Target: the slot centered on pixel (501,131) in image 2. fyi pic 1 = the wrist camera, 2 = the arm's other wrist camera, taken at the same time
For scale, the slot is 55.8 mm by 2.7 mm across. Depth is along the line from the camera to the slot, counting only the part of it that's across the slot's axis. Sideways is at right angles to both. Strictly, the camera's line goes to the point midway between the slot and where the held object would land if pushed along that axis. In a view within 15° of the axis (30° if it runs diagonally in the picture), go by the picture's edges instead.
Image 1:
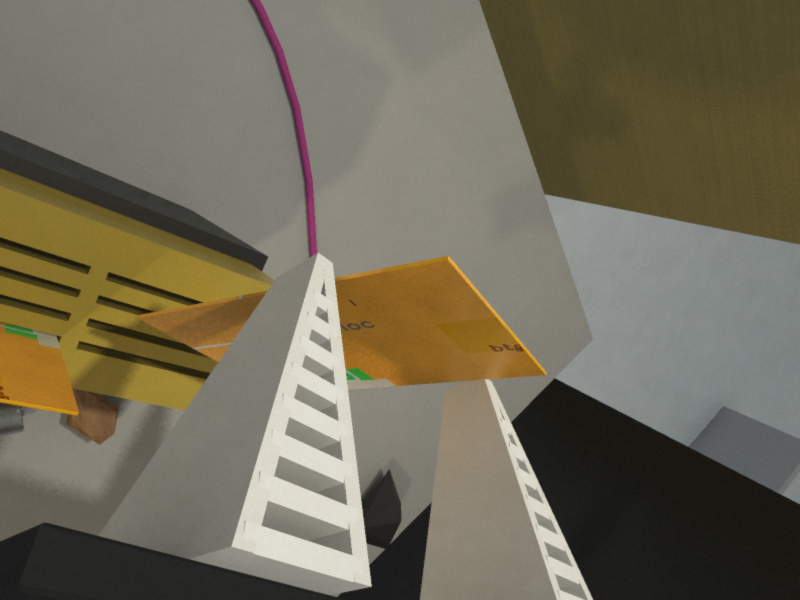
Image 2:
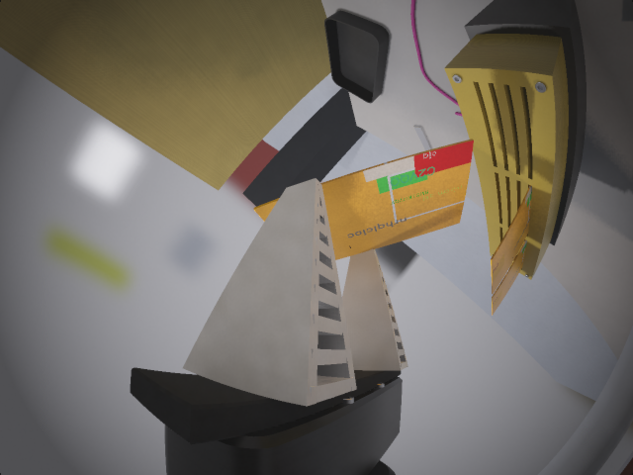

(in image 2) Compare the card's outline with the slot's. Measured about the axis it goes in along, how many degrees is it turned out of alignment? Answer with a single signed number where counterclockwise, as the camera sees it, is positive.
-12 degrees
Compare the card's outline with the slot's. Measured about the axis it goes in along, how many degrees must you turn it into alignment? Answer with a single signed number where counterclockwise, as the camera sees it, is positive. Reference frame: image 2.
+12 degrees
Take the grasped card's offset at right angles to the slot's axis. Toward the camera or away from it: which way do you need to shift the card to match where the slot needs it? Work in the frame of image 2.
Toward
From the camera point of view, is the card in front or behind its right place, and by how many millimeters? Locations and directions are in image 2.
Behind, 2.9 mm
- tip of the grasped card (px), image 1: [216, 359]
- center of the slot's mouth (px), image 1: [183, 324]
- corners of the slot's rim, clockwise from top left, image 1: [98, 295], [257, 341], [254, 348], [95, 303]
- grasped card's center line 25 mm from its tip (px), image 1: [283, 351]
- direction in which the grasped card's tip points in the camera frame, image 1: [-0.86, 0.13, 0.50]
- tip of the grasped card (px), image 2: [466, 188]
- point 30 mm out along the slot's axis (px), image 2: [478, 171]
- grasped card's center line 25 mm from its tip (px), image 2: [416, 203]
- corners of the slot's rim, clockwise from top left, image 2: [487, 82], [493, 83], [508, 171], [504, 169]
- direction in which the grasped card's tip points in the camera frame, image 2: [0.93, -0.28, -0.23]
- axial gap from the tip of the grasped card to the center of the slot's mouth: 39.3 mm
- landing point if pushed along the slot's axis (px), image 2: [498, 134]
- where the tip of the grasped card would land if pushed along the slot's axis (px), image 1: [179, 316]
